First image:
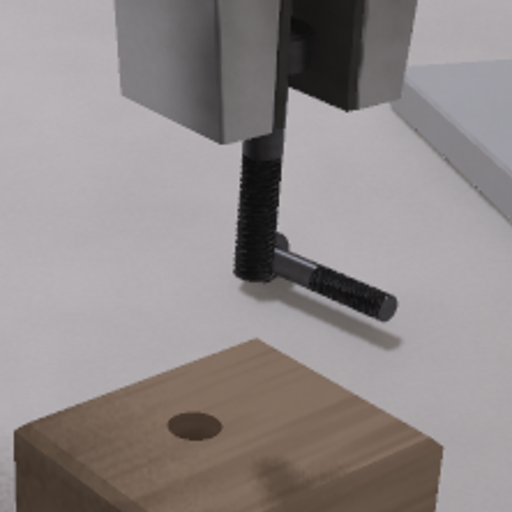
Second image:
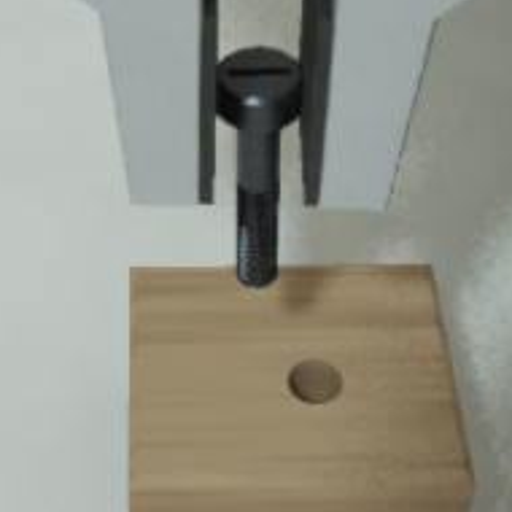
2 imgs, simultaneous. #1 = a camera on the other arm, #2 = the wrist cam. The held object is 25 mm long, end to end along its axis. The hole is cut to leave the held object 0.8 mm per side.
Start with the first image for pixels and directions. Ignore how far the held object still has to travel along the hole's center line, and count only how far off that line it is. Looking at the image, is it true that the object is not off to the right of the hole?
No
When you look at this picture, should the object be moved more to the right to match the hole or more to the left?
left
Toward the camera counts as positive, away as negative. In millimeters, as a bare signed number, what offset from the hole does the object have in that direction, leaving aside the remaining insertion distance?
-3.9
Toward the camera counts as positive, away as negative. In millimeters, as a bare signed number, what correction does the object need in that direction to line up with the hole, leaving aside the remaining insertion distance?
3.9
